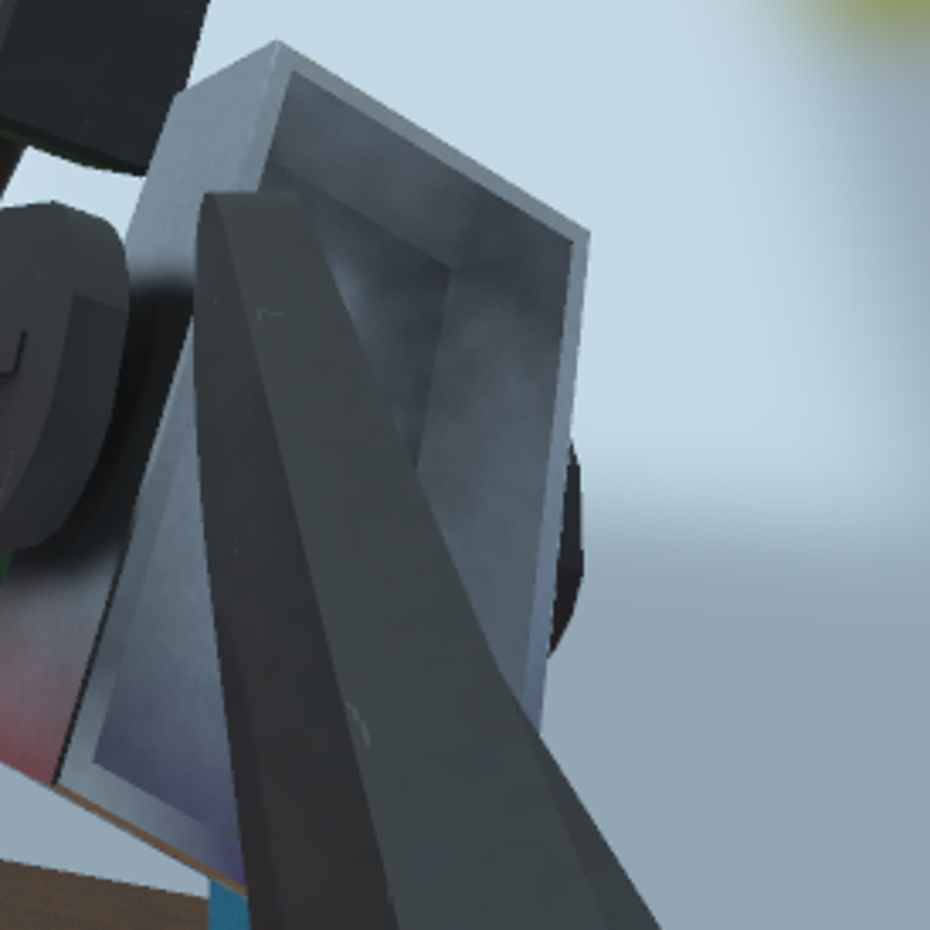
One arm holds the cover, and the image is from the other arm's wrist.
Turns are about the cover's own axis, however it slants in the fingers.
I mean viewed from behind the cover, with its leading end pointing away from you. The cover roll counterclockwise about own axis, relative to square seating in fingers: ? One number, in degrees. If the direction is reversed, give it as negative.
+10
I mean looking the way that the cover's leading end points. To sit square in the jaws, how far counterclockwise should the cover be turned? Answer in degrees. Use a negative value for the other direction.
-10
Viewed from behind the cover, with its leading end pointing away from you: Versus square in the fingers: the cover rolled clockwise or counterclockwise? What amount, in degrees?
counterclockwise, 10°
